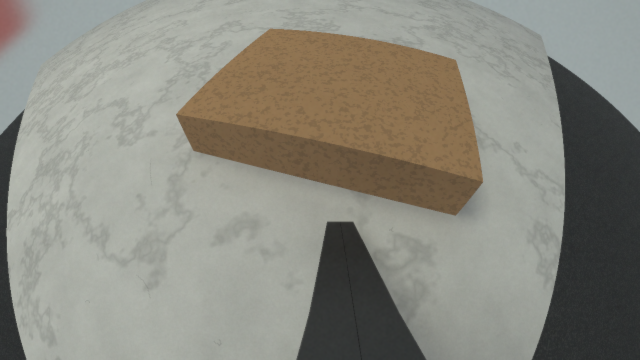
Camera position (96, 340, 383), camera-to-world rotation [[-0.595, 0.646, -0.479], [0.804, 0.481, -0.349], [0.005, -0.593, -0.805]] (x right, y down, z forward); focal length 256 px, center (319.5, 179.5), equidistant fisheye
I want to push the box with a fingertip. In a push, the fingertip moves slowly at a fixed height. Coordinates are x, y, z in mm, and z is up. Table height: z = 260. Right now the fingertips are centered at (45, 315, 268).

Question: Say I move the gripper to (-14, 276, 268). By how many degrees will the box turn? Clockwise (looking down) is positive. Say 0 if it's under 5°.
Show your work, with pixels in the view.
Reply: The push goes from (339, 227) to (340, 129).
In the view, it goes mostly up.
The center of mass is at (341, 91). Projected to the push's height, it's at (340, 101).
The push's line passes through the center of mass.
Pushing up, through the center of mass, slides it with almost no turn.
Answer: 0

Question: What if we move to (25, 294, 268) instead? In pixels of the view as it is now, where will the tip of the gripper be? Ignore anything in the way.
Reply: (329, 180)

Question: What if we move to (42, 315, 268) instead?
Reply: (342, 223)
